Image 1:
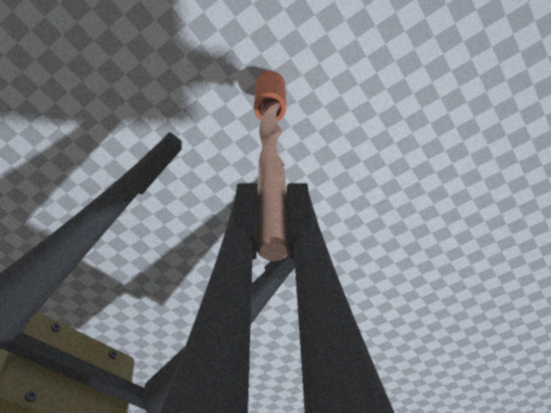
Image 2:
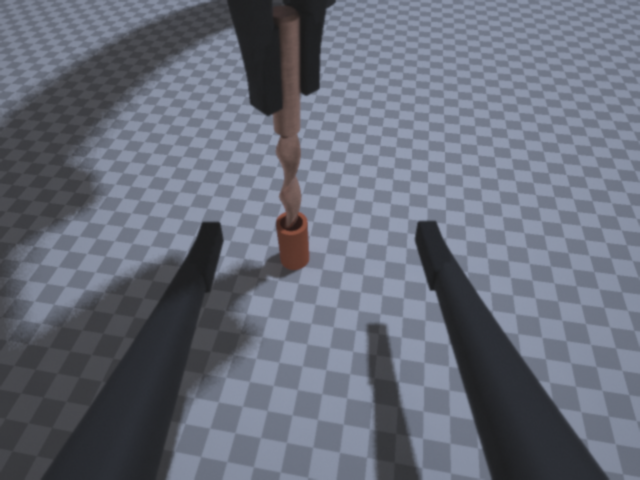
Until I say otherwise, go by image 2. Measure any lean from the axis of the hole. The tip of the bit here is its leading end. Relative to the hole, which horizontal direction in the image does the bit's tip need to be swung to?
Right
